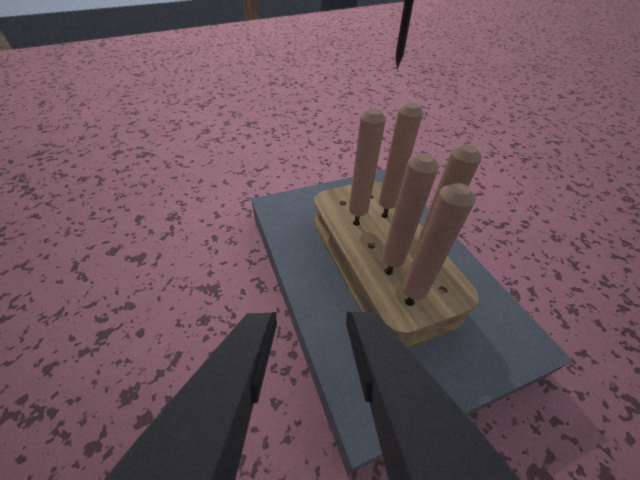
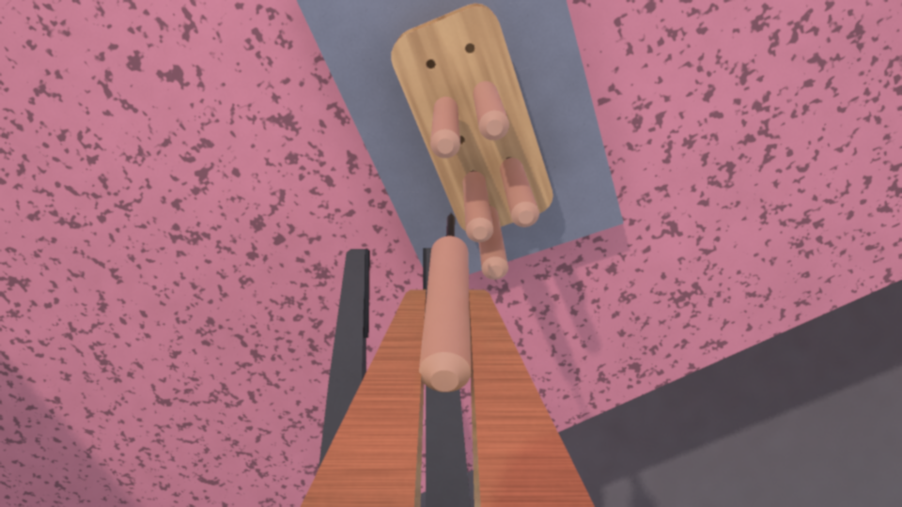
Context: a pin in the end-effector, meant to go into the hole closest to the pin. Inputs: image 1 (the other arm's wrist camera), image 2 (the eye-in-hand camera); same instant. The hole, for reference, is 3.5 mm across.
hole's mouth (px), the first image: (371, 245)
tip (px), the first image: (397, 68)
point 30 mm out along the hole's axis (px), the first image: (384, 187)
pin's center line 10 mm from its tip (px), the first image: (405, 21)
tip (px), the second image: (451, 213)
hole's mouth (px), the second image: (460, 140)
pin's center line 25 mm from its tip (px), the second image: (449, 259)
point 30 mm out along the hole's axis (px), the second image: (461, 167)
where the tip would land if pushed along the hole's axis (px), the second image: (450, 138)
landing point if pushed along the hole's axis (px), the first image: (362, 244)
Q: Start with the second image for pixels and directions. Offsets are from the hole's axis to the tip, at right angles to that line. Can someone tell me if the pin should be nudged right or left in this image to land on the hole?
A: It should be nudged right.
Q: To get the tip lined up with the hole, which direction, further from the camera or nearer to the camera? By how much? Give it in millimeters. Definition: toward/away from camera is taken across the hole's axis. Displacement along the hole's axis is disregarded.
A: 0.9 mm further
